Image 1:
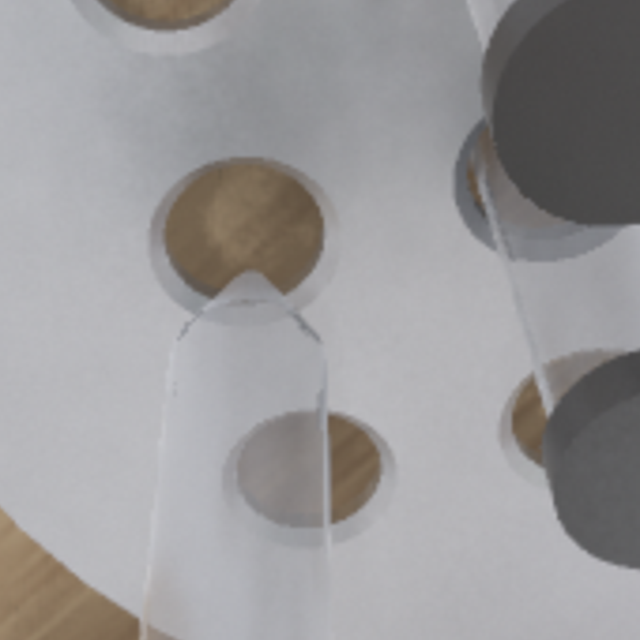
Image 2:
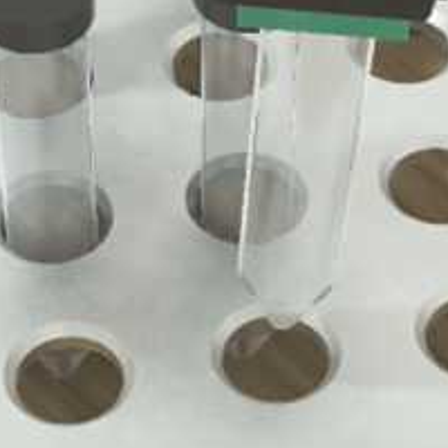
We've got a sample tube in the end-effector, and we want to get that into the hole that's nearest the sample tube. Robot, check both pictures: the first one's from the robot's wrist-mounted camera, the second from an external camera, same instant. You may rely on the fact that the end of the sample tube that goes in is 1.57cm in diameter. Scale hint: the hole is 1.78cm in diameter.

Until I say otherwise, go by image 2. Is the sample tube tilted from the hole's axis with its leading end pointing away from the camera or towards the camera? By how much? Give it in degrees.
away, 3.2°
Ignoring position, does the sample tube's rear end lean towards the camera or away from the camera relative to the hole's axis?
towards
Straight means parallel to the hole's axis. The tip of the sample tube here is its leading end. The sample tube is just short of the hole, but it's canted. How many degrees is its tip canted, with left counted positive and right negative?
+2.7°
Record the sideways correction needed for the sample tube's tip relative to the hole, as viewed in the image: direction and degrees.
Right, 2.7°
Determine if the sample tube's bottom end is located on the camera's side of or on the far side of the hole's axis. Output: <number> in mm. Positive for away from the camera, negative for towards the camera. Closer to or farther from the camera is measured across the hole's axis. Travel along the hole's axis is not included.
0.4
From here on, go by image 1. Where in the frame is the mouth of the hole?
(245, 244)
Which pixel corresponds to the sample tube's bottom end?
(251, 287)
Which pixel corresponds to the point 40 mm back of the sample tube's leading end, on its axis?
(240, 538)
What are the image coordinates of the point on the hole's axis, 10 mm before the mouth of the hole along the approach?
(247, 291)
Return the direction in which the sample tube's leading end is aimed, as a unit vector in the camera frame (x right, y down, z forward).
[0.04, -0.63, 0.77]
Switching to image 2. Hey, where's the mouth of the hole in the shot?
(276, 351)
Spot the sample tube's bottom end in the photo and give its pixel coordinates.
(281, 319)
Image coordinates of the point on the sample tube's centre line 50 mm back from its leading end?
(306, 118)
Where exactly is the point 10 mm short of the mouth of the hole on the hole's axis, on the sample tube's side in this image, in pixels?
(277, 313)
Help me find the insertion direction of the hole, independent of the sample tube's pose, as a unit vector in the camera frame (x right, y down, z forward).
[0.00, 0.64, 0.77]
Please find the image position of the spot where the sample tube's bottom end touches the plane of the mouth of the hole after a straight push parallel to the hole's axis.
(280, 349)
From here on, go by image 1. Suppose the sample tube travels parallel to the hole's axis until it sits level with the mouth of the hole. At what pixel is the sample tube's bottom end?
(249, 250)
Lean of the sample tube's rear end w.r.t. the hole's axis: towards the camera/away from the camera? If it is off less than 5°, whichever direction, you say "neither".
neither
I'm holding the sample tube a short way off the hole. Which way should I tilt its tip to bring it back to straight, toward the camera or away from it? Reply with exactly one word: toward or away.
away
